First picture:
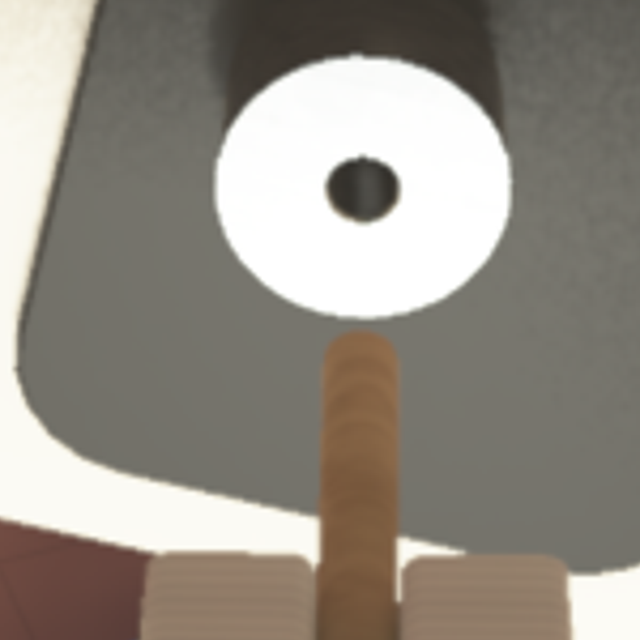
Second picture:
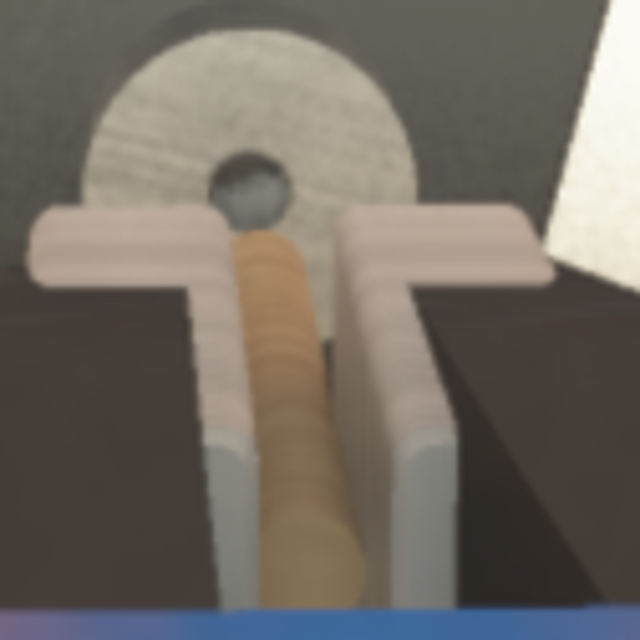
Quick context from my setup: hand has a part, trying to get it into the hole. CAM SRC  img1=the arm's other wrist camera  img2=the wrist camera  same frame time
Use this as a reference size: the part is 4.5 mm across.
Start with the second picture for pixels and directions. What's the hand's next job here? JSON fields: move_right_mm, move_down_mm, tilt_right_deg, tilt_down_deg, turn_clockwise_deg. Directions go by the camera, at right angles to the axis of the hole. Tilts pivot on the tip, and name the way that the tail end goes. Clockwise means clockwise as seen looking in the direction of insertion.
{"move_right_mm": 0.0, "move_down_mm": 0.0, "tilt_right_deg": 0, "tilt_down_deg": 0, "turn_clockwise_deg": 0}
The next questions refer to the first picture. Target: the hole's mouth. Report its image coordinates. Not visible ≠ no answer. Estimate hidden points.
(363, 190)
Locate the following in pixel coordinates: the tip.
(360, 362)
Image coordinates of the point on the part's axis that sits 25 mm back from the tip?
(357, 616)
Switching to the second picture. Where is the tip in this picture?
(261, 273)
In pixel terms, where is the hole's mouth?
(249, 195)
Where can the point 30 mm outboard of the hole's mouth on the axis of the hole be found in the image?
(268, 315)
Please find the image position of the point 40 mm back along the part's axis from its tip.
(294, 496)
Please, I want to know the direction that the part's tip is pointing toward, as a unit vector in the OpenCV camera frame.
[-0.02, -0.14, 0.99]
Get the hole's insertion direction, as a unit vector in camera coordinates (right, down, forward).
[-0.02, -0.14, 0.99]
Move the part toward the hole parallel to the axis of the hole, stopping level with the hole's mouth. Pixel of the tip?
(249, 194)
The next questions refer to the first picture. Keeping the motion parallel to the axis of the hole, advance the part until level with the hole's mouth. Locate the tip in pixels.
(363, 190)
